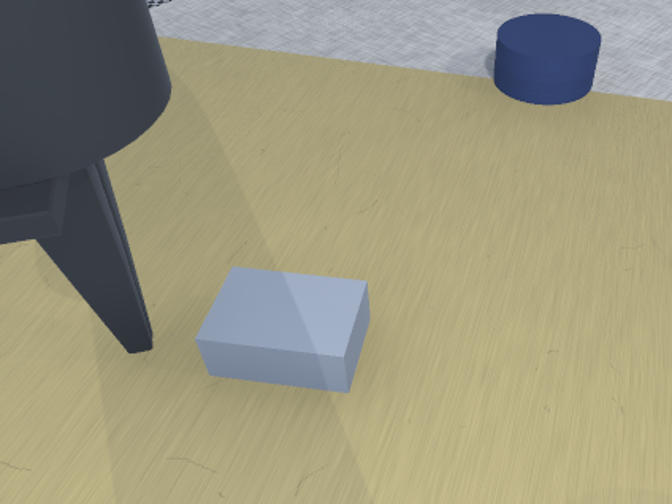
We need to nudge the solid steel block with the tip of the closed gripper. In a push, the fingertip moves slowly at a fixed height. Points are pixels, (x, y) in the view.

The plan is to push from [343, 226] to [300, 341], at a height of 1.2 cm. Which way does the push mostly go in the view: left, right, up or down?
down

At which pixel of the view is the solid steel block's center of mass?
[288, 327]

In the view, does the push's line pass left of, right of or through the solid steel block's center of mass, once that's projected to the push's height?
Right of it

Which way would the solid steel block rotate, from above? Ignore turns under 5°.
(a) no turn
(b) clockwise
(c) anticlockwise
b
